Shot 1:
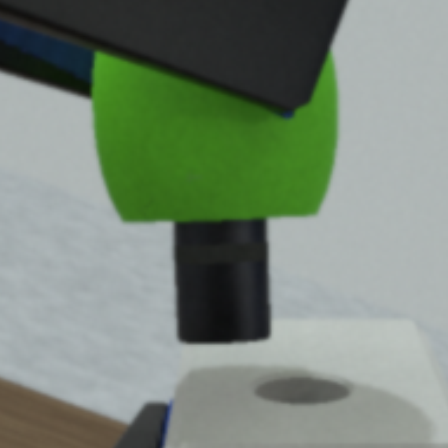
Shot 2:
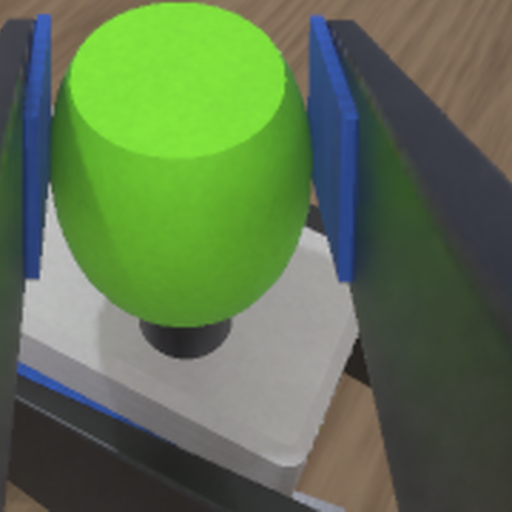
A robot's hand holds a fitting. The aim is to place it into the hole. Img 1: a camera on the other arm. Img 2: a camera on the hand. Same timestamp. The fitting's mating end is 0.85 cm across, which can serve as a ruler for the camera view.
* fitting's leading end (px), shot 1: (224, 339)
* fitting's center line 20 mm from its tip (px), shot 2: (180, 170)
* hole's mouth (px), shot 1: (302, 387)
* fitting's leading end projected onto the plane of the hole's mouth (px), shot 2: (176, 352)
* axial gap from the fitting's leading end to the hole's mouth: 4.9 mm
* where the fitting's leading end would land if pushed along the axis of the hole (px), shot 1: (224, 392)
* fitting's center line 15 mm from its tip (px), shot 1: (218, 172)
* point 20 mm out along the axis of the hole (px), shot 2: (230, 154)
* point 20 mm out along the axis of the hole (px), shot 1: (303, 170)
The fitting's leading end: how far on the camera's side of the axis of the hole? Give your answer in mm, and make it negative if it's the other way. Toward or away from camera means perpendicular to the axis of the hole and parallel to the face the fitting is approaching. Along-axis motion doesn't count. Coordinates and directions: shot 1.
+1.5
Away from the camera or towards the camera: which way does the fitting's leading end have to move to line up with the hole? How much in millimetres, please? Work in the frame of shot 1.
1.5 mm away
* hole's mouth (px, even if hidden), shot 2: (191, 289)
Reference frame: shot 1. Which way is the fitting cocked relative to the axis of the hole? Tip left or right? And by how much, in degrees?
2° right
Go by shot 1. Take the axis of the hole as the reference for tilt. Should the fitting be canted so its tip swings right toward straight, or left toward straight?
Left
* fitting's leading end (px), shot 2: (185, 321)
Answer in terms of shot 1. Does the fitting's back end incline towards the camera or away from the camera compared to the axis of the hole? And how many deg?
11° away
